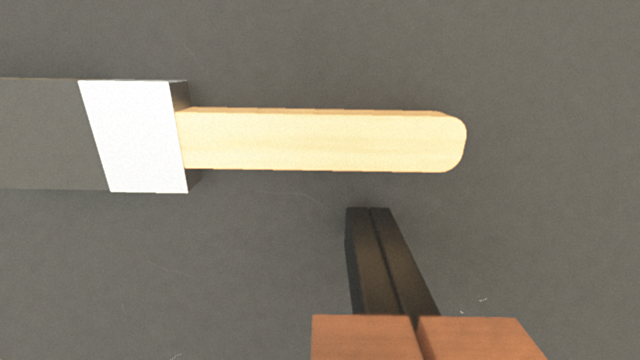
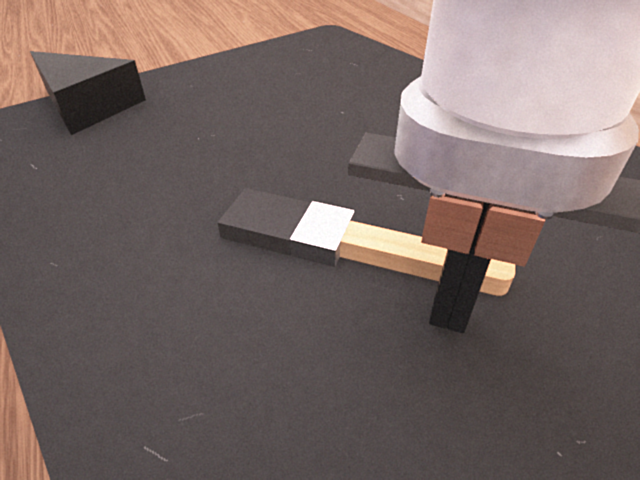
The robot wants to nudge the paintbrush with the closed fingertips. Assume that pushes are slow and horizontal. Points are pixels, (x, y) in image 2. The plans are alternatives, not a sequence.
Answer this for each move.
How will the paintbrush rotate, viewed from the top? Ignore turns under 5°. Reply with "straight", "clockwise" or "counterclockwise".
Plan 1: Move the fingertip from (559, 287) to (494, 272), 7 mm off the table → straight
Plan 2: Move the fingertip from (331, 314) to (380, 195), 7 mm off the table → counterclockwise
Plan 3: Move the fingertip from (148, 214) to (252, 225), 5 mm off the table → straight
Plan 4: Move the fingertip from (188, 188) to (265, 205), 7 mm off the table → straight
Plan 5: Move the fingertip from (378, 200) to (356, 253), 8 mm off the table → clockwise
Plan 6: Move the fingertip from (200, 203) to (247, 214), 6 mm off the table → straight
